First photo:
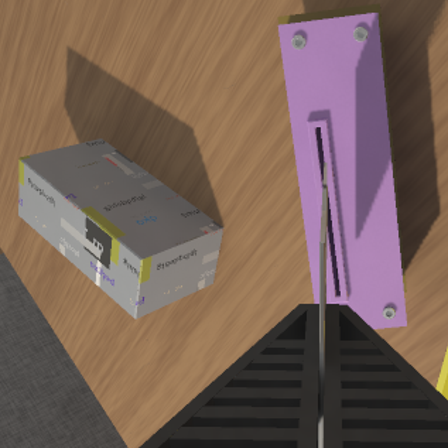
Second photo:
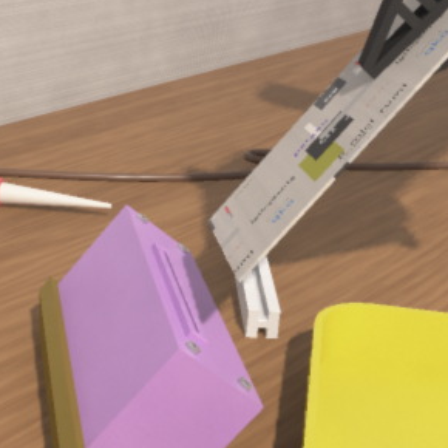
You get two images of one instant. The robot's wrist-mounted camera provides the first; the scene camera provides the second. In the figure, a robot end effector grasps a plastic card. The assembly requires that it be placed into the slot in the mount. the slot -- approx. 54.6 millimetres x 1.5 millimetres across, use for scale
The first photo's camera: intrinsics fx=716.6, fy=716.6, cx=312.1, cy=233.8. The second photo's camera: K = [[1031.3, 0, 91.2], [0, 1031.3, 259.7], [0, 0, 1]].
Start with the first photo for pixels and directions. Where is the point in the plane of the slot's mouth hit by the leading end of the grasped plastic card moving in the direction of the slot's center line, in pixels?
(326, 237)
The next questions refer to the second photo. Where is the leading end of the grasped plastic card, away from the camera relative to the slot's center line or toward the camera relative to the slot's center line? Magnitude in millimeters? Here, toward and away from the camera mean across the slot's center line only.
7.0 mm toward
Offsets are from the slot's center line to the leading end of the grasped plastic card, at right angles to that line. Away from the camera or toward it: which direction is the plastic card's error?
Toward the camera.
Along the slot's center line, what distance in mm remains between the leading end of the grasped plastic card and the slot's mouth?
17.4 mm
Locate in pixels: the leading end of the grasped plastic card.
(222, 249)
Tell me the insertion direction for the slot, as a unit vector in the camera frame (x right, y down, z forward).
[-0.63, 0.73, 0.26]
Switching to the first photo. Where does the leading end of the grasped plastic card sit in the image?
(325, 254)
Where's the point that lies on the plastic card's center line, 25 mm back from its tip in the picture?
(324, 281)
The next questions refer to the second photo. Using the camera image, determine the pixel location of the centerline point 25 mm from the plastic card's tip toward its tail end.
(284, 180)
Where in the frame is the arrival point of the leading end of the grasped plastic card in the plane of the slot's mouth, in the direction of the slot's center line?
(180, 295)
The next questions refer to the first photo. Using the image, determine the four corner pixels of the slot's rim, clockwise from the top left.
(315, 130), (320, 129), (340, 293), (335, 294)
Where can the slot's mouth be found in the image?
(328, 214)
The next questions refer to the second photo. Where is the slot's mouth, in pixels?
(180, 287)
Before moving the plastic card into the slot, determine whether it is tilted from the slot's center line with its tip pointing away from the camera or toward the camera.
Toward
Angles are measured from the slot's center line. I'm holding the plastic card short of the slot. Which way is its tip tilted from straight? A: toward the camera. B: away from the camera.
A
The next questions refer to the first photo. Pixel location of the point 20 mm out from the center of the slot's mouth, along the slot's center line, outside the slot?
(327, 233)
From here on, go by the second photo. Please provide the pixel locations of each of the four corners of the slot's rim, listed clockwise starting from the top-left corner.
(162, 248), (166, 251), (200, 332), (196, 329)
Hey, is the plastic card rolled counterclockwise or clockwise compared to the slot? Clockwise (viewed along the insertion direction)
Clockwise
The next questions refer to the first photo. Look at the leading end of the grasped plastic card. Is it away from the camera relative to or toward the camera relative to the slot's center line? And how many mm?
7.2 mm away
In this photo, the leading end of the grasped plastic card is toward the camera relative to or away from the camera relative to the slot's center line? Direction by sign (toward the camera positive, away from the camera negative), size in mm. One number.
-7.2
